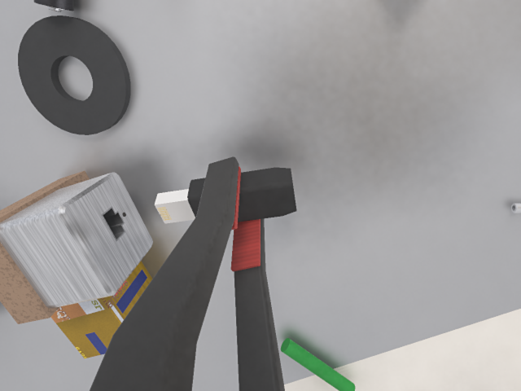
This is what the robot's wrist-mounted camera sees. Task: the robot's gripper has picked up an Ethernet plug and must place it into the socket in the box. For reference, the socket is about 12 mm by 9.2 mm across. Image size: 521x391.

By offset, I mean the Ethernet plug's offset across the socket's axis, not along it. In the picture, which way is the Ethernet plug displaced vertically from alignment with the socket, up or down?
Up

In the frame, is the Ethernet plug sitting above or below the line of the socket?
Above

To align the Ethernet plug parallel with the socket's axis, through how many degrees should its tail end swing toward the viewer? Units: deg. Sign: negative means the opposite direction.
7.5

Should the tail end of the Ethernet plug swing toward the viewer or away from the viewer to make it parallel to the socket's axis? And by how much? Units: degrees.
Toward, 7.5 deg
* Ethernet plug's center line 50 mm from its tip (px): (278, 192)
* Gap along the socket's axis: 21.8 mm
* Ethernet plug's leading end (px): (160, 208)
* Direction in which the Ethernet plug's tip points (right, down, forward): [-0.98, 0.14, 0.10]

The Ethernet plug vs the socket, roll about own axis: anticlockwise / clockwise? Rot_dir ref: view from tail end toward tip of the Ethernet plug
Anticlockwise

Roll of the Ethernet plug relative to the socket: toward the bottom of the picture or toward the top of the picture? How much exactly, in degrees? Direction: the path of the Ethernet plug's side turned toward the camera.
Down, 20.9 deg
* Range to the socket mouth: 15.6 cm
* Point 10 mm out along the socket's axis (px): (133, 218)

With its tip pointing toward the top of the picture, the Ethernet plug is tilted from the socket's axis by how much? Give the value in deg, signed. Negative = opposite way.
6.9

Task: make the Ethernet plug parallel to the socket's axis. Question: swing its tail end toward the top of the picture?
Yes

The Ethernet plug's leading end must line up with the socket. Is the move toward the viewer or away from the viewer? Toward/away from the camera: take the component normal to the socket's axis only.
Toward
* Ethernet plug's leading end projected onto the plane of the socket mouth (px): (117, 220)
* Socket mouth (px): (114, 223)
